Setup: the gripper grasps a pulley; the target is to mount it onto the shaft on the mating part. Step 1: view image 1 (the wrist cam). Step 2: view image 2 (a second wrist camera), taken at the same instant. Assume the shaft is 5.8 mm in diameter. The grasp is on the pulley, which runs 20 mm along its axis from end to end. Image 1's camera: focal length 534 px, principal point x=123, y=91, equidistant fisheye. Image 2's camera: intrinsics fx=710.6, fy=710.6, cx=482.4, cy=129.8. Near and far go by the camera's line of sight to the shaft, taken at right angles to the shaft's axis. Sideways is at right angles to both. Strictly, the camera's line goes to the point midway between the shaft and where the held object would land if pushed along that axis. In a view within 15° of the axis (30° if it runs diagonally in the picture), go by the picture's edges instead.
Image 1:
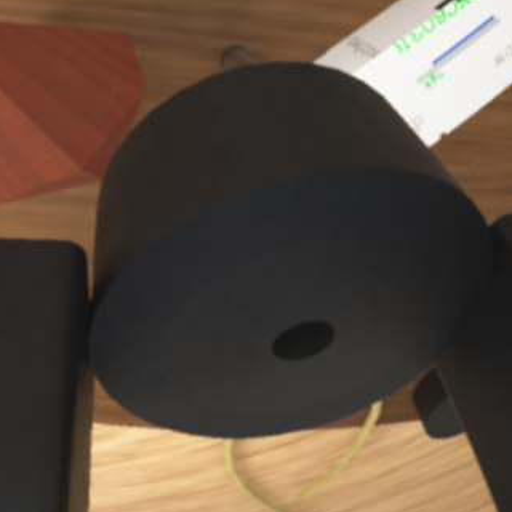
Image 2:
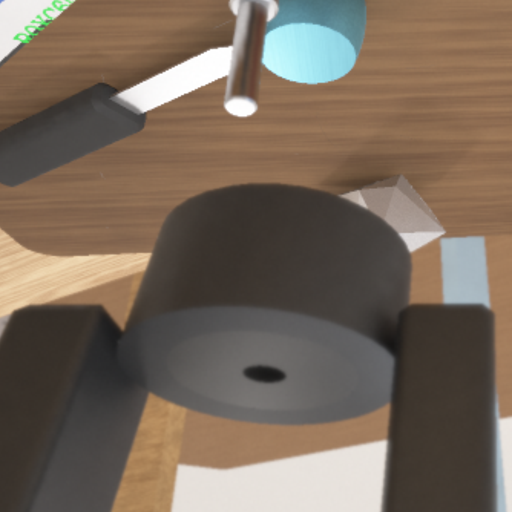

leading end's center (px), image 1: x=262, y=211
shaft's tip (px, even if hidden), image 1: x=288, y=158
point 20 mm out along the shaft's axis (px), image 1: x=317, y=216
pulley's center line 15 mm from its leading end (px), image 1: x=292, y=302
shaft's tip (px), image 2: x=240, y=108
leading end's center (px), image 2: x=290, y=255
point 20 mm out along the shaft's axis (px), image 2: x=227, y=208
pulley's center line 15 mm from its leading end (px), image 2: x=271, y=341
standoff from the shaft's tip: 26.9 mm
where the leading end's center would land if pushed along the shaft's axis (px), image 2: x=300, y=119
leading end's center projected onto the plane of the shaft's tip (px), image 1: x=236, y=131
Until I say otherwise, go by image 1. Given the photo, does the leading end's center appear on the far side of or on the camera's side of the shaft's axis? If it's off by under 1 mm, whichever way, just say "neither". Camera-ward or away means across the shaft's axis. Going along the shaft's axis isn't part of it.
camera's side
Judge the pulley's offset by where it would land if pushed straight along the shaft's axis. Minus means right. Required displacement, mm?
-6.3 mm
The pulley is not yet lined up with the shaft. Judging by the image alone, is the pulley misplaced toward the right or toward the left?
Toward the left
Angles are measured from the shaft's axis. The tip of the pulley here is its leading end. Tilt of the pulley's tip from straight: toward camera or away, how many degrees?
Toward, 10.4°
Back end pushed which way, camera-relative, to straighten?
Toward the camera.
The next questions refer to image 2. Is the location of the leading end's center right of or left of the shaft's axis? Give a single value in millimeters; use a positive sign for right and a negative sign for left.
10.6
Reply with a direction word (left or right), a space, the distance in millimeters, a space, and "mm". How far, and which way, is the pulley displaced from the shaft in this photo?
right 10.6 mm
